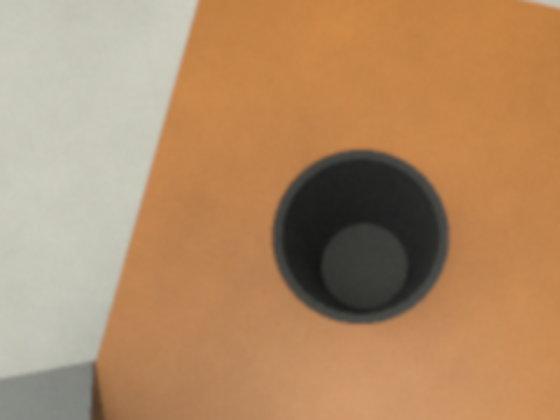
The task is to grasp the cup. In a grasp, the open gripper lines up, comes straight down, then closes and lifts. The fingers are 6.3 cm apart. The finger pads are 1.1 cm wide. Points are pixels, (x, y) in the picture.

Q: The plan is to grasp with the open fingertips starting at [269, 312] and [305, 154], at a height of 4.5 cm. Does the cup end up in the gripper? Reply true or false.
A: false
